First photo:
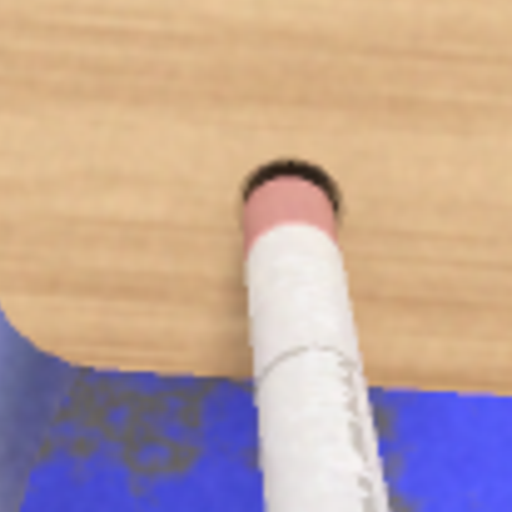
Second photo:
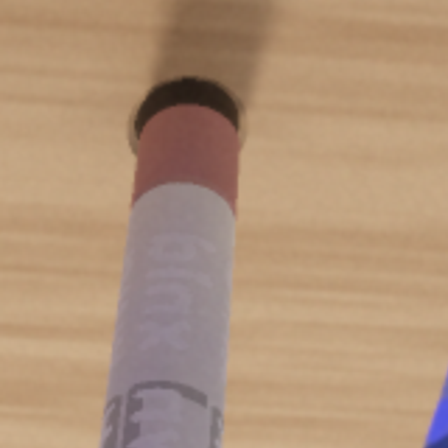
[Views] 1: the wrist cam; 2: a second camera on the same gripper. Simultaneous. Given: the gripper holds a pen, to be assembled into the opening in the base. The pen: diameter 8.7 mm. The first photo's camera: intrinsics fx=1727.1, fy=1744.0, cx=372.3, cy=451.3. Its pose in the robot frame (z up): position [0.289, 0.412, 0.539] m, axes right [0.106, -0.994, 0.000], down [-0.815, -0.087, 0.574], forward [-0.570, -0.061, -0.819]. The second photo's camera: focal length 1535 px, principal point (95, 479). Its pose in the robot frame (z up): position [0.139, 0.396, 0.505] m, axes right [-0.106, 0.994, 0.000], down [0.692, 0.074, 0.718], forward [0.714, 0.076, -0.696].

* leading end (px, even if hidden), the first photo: (287, 216)
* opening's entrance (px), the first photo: (289, 208)
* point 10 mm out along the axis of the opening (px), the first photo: (285, 259)
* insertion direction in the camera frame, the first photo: [0.00, -0.57, 0.82]
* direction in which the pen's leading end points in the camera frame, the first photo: [-0.10, -0.53, 0.84]
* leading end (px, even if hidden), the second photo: (190, 140)
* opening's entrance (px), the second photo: (187, 129)
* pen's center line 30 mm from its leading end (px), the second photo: (166, 388)
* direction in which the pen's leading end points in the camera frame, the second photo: [0.10, -0.75, 0.65]
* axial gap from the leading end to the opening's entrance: 0.0016 m
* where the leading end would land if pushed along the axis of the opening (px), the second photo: (189, 129)
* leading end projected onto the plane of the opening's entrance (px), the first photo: (288, 208)
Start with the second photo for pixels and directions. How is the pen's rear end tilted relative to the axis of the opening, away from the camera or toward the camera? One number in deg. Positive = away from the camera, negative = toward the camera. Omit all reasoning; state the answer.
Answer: 2
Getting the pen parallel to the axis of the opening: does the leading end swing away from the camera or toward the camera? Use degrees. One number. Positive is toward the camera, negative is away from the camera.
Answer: -2
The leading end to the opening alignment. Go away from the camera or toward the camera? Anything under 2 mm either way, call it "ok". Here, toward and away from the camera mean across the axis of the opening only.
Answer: ok
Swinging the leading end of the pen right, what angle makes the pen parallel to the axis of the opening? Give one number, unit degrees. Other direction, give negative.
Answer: -6
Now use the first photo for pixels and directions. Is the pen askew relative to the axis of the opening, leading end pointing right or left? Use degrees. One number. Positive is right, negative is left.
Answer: -5
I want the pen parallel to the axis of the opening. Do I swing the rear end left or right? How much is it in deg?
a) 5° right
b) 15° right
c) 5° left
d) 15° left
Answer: c
